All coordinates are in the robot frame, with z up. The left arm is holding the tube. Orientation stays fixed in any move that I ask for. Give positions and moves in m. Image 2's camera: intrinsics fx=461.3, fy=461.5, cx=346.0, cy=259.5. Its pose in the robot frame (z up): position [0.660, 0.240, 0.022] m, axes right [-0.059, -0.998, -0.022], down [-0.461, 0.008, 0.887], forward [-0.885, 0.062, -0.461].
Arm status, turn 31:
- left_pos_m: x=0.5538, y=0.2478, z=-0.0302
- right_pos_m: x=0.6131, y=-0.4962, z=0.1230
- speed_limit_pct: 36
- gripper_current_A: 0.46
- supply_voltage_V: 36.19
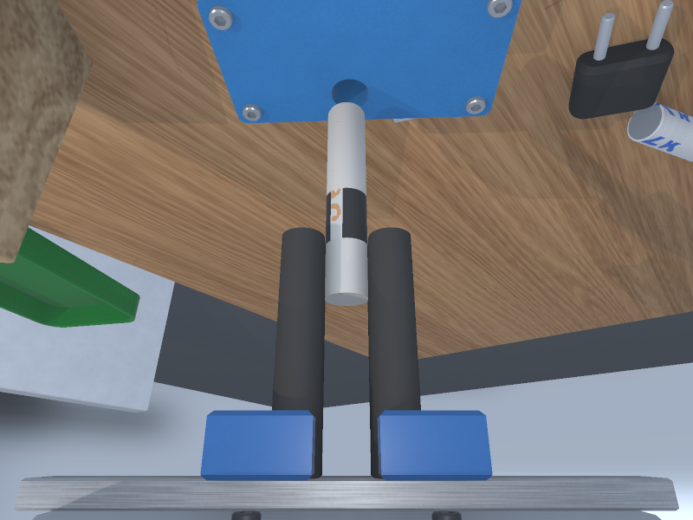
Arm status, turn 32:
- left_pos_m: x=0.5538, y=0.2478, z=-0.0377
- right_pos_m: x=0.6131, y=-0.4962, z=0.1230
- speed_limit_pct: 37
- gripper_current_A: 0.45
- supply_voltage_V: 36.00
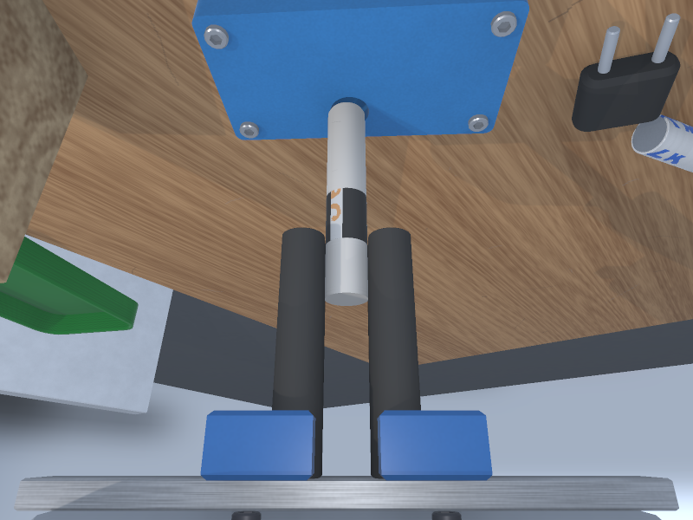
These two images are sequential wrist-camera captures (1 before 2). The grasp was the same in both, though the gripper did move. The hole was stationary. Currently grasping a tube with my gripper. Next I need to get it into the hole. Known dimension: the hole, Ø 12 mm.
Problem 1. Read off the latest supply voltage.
36.00 V
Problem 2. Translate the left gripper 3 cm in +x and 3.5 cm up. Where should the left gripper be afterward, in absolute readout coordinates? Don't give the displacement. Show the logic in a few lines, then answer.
Now at x=0.5538, y=0.2478, z=-0.0377
Move by x=0.0300, y=0.0000, z=0.0350
x: 0.5538 + 0.0300 = 0.5838
y: 0.2478 + 0.0000 = 0.2478
z: -0.0377 + 0.0350 = -0.0027
Final answer: x=0.5838, y=0.2478, z=-0.0027
